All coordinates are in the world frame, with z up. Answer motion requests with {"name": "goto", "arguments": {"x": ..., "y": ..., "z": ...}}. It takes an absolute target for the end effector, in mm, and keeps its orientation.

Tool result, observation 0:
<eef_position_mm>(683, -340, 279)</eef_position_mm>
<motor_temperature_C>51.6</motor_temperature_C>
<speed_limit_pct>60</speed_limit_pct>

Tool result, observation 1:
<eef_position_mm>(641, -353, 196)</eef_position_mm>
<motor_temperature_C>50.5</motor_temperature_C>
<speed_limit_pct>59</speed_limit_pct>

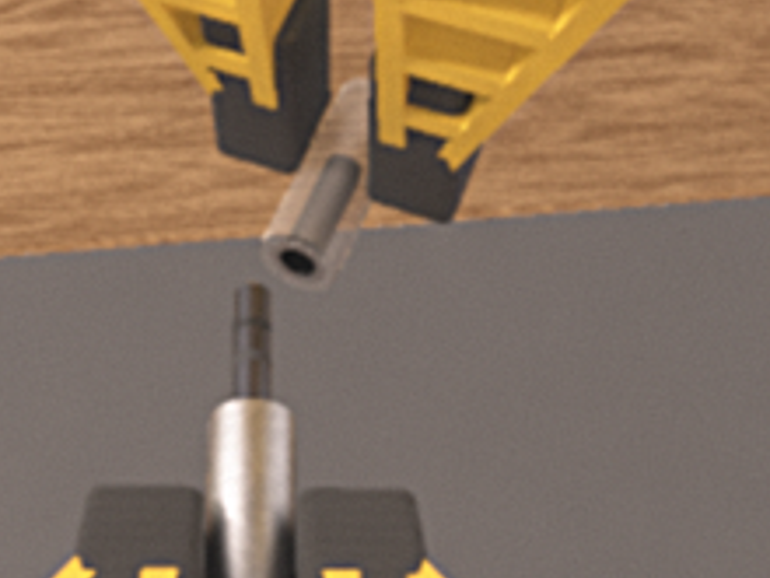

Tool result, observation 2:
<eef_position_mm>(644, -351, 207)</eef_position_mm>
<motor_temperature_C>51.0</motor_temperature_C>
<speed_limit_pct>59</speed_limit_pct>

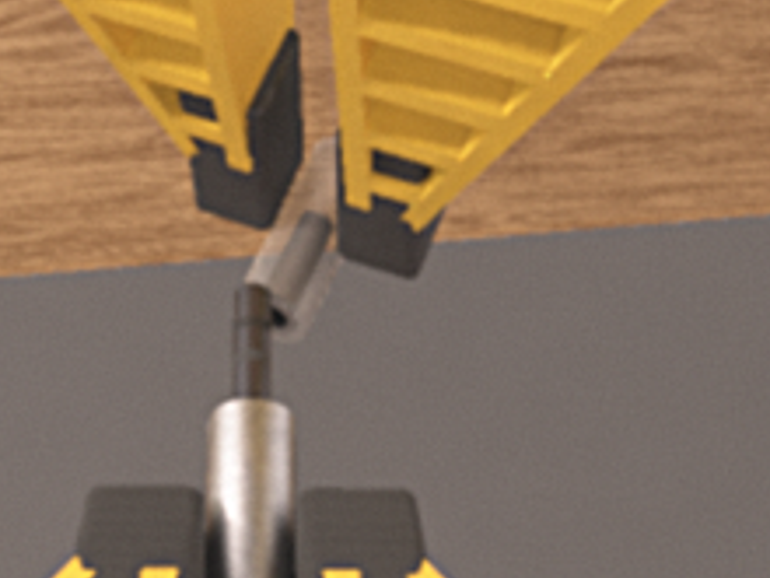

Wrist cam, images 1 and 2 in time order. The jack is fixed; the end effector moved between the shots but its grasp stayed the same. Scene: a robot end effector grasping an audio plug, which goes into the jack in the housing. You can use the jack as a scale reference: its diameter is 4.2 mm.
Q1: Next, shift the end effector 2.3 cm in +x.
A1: {"name": "goto", "arguments": {"x": 667, "y": -351, "z": 207}}
